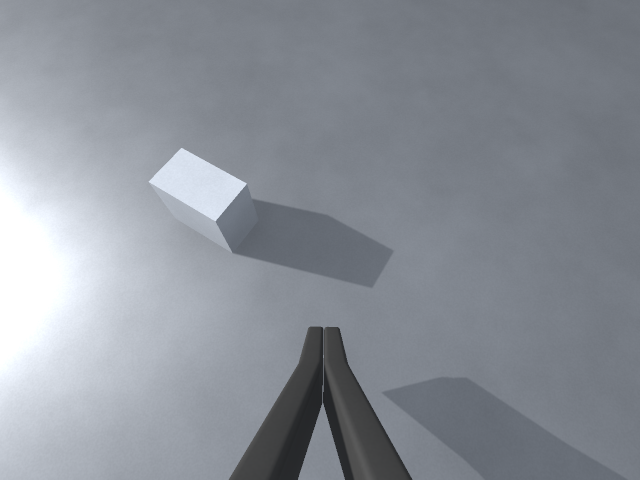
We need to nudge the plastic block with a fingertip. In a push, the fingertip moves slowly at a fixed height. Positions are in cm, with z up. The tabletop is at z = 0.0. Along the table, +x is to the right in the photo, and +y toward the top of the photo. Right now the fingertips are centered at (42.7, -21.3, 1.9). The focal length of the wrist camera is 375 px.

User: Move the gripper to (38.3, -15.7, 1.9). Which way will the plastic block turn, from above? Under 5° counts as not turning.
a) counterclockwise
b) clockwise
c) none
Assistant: c

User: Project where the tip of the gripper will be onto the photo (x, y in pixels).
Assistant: (218, 214)
